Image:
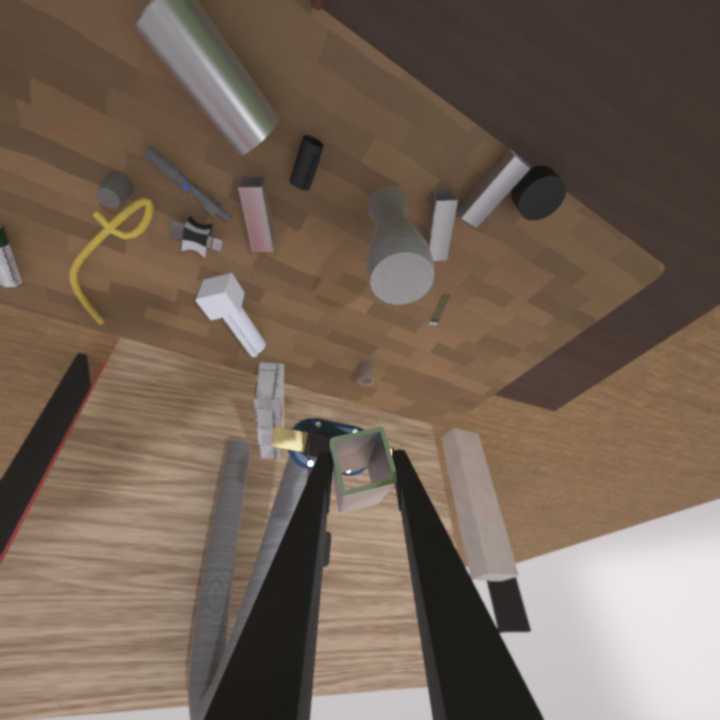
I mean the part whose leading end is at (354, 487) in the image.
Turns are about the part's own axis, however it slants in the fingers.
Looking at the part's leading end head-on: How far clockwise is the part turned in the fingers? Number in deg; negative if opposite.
12

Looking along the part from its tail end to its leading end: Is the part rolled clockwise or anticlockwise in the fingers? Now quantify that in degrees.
12° anticlockwise
